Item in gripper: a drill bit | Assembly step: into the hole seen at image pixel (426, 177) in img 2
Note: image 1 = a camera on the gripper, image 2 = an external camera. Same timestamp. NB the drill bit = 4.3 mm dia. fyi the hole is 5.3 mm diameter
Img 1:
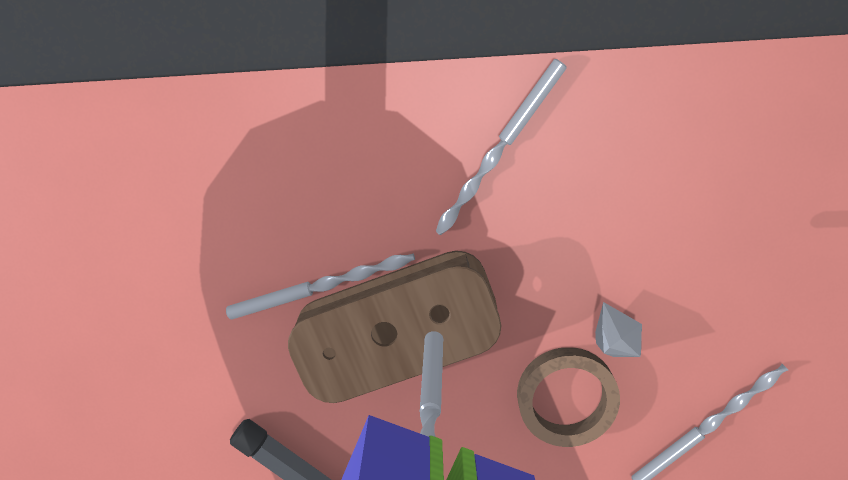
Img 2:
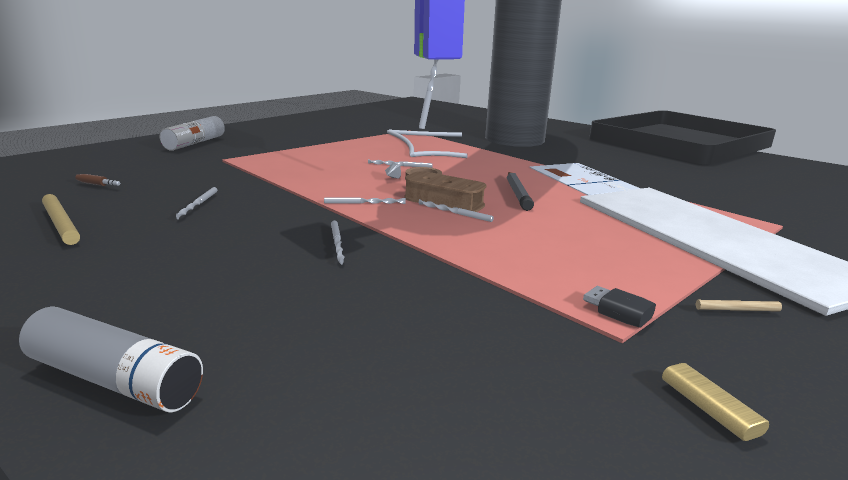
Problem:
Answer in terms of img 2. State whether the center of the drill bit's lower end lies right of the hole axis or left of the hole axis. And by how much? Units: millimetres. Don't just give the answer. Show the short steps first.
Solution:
Leading end at [421, 128], hole at [426, 177]
Gap along the axis ≈ 37.6 mm
Pushed straight in, it lands at [419, 180]
Its miss has a component of 7.1 px left
Scale that way ≈ 1.36 px/mm
Offset = 7.1 / 1.36 = 5.2 mm
Final answer: Left, 5.2 mm
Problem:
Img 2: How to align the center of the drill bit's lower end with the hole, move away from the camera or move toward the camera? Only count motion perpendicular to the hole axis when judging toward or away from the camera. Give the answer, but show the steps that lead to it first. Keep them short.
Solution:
Img 2: leading end at [421, 128], hole at [426, 177]
Img 1: leading end at [434, 338], hole at [440, 314]
Let g be the gap along the axis, d the offset away from img 2's camera, and s the offset to the right in img 2
s ≈ -5.2 mm
In img 2 it looks 34.2 mm out along the axis: 0.96 g + 0.28 d = 34.2
In img 1 it looks -1.5 mm across the axis (right is positive): 0.73 d - 0.68 s = -1.5
Solving: g = 37.6 mm, d = -6.9 mm
Final answer: Away
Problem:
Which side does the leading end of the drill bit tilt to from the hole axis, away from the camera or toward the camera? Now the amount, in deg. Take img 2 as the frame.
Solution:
Toward, 6°
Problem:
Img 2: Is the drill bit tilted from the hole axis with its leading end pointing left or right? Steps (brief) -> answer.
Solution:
Leading end at [421, 128]
30 mm back along its center line: [430, 85]
If it were straight, that would be at [423, 84]
The difference has a component of 7.5 px right
At about 1.46 px/mm, that's 7.5 / 1.46 = 5.1 mm
Its tail end leans asin(5.1 / 30) = 10° that way, so its leading end points left
Final answer: Left
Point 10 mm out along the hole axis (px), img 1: [440, 327]
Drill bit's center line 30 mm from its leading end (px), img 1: [429, 424]
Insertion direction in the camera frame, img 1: [0.01, -0.27, 0.96]
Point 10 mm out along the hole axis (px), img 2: [427, 164]
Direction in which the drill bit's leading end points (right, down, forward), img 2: [-0.21, 0.94, 0.28]
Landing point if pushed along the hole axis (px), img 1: [433, 285]
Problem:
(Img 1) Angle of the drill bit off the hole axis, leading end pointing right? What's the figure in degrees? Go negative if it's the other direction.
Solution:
2
